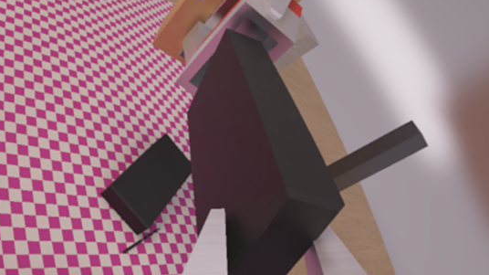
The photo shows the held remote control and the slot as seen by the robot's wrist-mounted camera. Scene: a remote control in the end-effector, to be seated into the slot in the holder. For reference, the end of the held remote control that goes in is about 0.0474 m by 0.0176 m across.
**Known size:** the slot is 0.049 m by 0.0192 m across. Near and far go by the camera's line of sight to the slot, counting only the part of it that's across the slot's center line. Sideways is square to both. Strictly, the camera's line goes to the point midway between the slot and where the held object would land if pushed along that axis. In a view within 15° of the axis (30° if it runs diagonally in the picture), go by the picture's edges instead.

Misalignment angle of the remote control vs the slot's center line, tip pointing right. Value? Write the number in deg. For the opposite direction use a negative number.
-17
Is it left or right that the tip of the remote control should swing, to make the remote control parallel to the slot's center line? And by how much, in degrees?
right, 17°
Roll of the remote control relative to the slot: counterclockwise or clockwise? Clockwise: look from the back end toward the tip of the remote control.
counterclockwise
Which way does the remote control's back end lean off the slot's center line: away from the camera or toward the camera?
toward
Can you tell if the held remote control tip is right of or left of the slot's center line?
left
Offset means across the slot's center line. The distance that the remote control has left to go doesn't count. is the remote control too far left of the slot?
yes
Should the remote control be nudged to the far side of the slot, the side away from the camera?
No
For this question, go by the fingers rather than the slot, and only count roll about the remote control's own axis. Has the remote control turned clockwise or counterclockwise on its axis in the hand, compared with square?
clockwise
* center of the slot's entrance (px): [231, 62]
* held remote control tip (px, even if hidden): [222, 76]
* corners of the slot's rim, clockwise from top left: [247, 16], [278, 43], [217, 103], [188, 81]
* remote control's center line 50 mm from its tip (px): [236, 132]
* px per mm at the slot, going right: 2.0
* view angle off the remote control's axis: 26°
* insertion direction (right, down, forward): [0.24, -0.74, 0.64]
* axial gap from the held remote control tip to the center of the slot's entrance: 10.5 mm
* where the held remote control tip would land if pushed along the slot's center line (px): [227, 66]
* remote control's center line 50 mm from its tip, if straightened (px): [191, 138]
